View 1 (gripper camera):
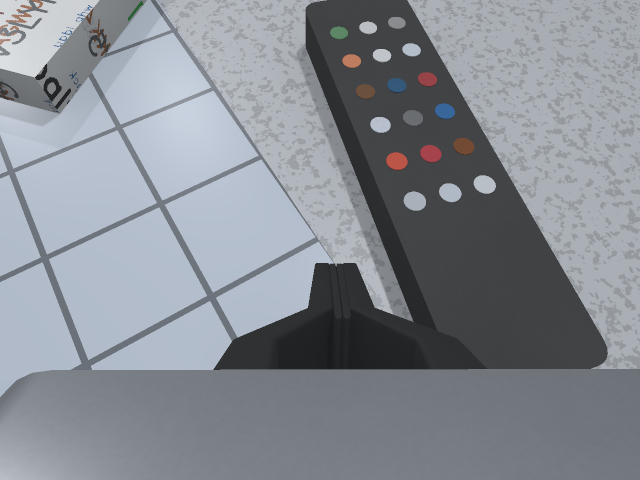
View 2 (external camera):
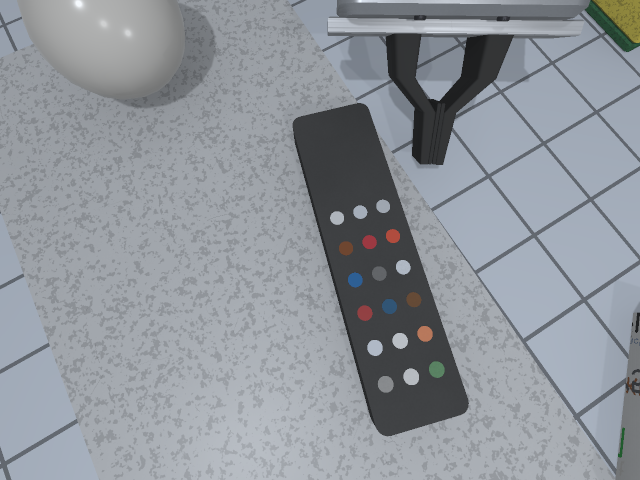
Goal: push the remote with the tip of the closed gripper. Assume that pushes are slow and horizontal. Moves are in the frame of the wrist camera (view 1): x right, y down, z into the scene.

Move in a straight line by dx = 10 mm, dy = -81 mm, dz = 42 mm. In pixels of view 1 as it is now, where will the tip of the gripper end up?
(356, 71)

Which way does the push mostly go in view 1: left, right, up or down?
up

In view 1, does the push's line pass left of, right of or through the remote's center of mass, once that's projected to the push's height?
Left of it

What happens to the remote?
It slides, and turns clockwise by about 10° (seen from above).
